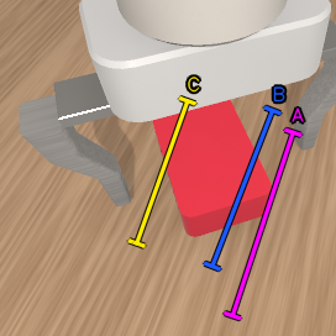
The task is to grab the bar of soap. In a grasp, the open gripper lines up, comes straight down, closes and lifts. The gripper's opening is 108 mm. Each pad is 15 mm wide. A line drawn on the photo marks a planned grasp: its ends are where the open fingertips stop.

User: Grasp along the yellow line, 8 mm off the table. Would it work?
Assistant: No.
